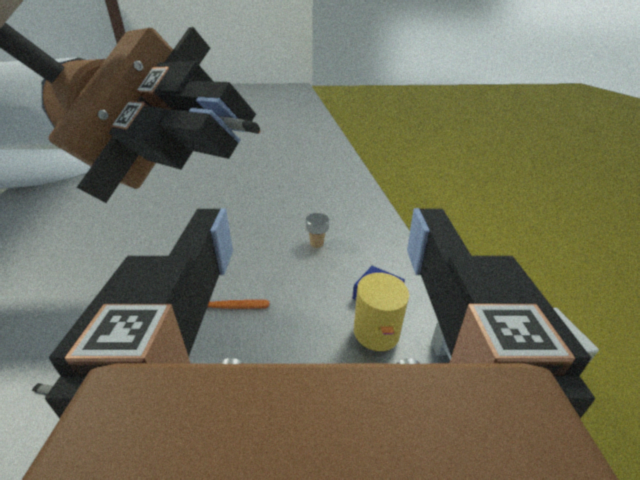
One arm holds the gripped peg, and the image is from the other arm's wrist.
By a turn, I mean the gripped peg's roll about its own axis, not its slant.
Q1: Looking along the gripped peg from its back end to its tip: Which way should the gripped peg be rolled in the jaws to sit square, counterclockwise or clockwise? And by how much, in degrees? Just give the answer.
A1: counterclockwise, 8 deg

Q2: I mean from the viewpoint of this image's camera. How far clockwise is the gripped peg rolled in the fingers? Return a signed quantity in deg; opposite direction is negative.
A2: -8

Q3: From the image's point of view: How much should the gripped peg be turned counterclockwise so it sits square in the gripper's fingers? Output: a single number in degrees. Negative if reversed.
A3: -8

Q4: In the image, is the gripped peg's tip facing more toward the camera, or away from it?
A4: toward
